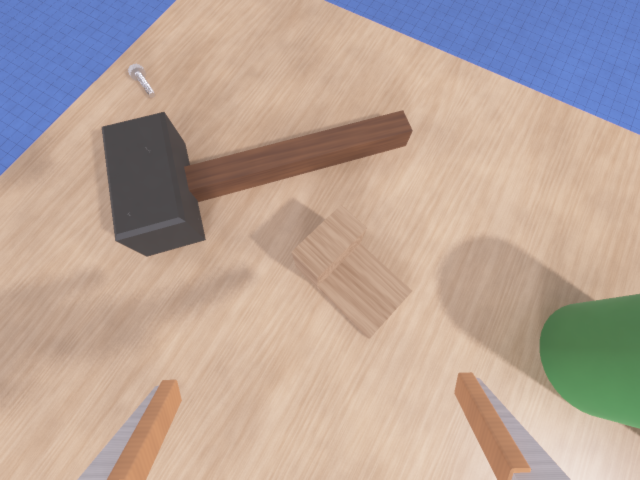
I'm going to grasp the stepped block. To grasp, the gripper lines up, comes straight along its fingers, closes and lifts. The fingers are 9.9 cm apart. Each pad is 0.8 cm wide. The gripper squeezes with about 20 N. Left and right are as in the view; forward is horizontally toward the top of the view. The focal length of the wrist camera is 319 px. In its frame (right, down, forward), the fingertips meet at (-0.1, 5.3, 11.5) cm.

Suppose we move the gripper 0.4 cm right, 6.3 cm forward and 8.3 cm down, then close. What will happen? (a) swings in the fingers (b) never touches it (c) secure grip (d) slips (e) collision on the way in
d

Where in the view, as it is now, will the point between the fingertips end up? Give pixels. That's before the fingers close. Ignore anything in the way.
(324, 267)

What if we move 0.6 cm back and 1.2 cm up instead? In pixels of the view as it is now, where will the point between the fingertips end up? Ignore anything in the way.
(318, 410)

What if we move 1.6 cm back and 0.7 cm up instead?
(318, 443)
